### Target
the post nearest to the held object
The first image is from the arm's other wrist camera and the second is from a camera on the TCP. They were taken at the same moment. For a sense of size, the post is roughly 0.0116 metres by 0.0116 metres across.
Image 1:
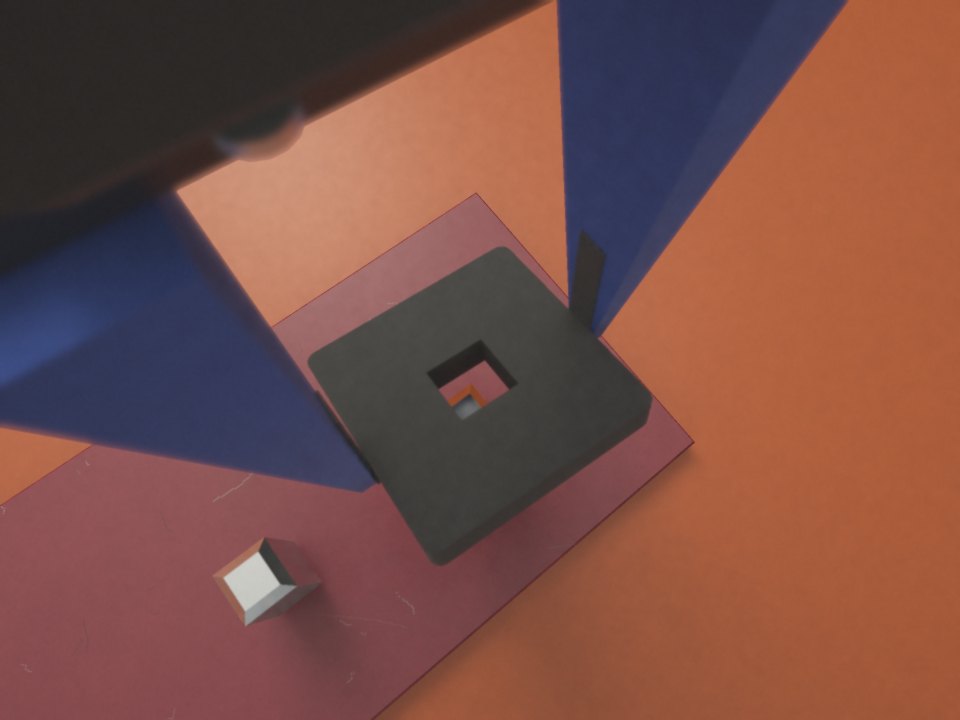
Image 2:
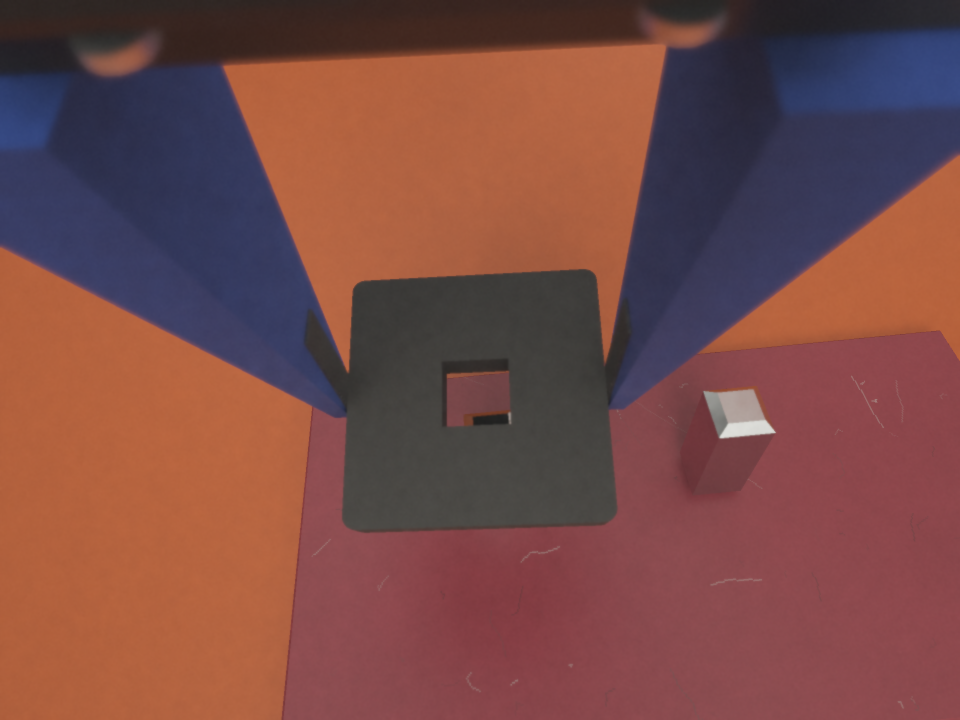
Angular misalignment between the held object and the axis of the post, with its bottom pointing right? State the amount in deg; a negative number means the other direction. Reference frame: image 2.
2
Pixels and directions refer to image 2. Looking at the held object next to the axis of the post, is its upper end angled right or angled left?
left
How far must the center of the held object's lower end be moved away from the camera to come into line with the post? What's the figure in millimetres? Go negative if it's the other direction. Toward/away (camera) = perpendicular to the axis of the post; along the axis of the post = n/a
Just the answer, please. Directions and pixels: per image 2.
0.2
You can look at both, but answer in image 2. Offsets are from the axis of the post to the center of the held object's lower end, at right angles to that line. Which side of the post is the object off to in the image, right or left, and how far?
Left, 2.0 mm
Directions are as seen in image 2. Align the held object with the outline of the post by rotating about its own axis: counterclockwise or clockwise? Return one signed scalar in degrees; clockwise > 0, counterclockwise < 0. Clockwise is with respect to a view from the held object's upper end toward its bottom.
-4
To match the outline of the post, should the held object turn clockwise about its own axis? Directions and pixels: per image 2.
no
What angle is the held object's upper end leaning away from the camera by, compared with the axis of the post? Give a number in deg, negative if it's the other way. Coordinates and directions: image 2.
-17
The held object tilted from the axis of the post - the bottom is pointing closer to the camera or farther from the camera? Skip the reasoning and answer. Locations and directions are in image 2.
farther
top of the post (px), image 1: (466, 417)
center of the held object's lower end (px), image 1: (476, 398)
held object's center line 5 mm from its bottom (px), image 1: (473, 385)
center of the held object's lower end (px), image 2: (478, 402)
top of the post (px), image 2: (491, 430)
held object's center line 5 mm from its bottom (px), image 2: (476, 395)
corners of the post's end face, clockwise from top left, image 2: (472, 416), (508, 413), (512, 444), (474, 448)
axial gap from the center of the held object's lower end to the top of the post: 11.2 mm
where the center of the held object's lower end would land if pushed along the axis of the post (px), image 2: (482, 432)
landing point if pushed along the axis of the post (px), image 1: (473, 411)
